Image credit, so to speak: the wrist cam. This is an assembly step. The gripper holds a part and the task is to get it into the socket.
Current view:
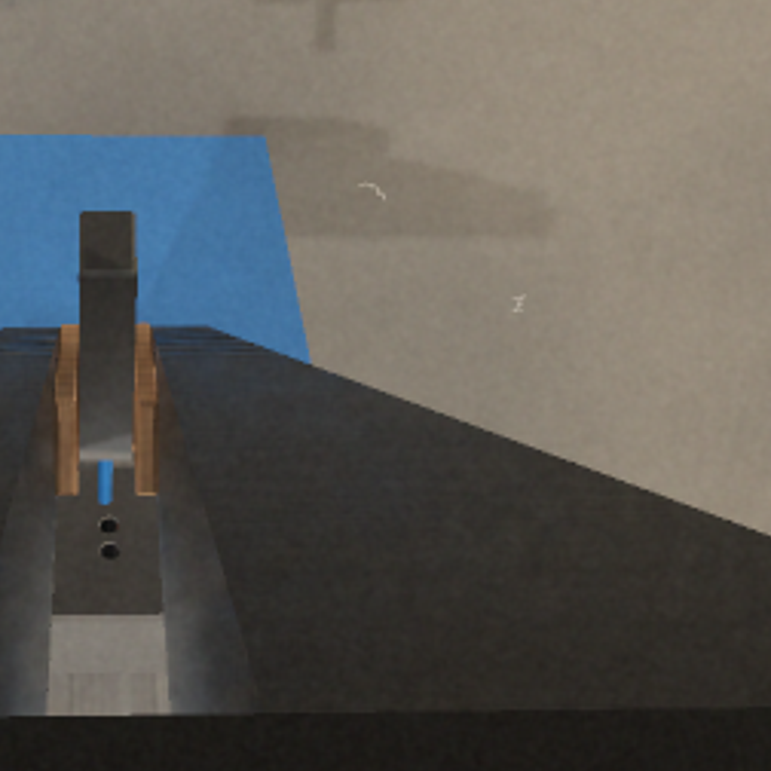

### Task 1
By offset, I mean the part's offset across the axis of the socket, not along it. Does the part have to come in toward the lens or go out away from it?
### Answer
out
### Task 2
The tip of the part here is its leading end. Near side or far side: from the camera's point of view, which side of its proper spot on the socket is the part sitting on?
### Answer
Near side
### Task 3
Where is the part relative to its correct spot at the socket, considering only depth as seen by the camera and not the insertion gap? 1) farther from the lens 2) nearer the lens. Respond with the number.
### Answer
2
